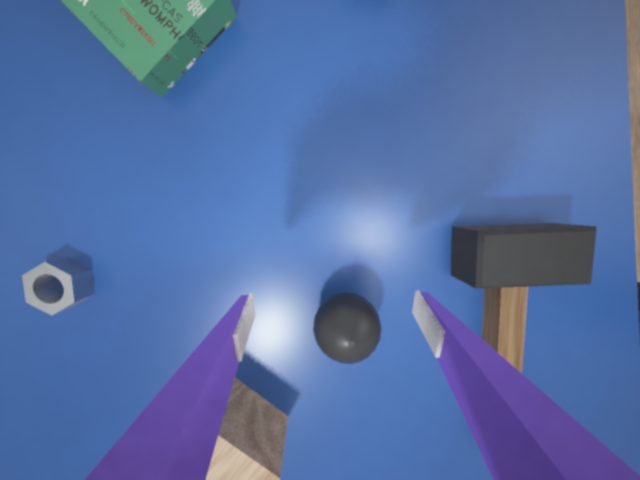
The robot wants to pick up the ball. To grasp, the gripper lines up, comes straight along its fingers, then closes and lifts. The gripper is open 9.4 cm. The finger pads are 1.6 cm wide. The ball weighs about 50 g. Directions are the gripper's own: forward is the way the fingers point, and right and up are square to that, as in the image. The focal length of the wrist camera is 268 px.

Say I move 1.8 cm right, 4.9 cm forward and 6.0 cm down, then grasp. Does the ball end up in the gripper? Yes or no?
Yes

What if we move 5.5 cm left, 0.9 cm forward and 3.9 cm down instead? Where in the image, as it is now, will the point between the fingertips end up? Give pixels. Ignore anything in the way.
[251, 345]

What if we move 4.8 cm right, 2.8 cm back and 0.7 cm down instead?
[432, 345]

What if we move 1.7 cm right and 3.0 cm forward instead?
[355, 277]

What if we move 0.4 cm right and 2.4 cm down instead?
[340, 334]

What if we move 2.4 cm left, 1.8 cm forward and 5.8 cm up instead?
[290, 199]

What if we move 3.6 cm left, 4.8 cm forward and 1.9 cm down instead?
[283, 286]

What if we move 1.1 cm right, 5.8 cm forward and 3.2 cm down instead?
[342, 292]
